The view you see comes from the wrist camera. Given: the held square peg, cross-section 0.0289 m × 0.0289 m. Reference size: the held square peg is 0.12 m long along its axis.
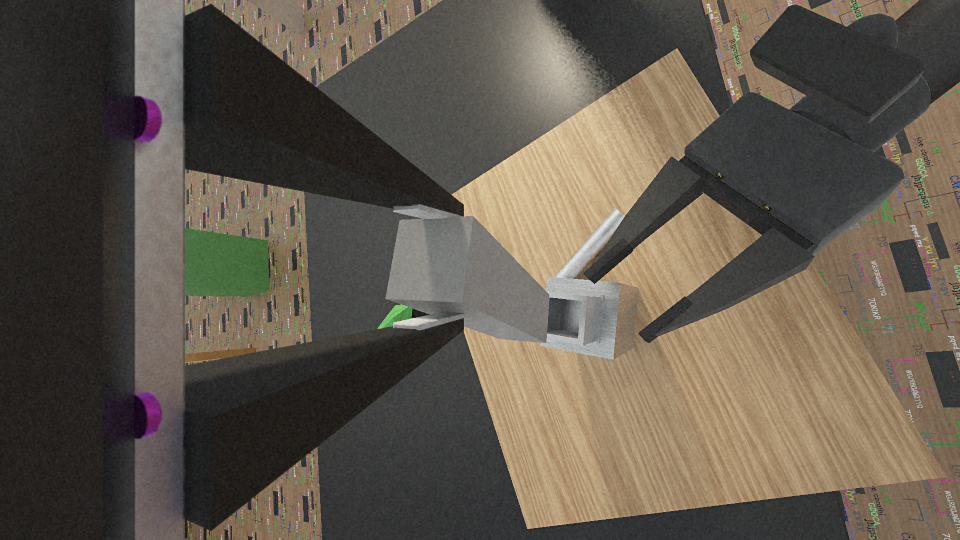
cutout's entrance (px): [561, 317]

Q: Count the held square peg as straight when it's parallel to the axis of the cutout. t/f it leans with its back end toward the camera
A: true
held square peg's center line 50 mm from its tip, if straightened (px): [483, 319]

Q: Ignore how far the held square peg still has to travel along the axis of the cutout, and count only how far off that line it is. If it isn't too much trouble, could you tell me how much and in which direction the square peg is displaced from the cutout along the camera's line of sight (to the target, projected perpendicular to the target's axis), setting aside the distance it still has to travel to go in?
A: 4 mm toward the camera
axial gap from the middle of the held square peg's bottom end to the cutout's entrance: 80 mm
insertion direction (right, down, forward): [0.52, 0.09, 0.85]

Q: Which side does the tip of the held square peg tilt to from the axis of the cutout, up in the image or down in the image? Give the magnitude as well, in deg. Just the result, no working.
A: down, 10 degrees

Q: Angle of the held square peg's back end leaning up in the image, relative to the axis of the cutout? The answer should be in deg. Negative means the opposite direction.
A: 10
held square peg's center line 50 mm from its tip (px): [497, 300]
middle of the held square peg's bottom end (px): [524, 317]
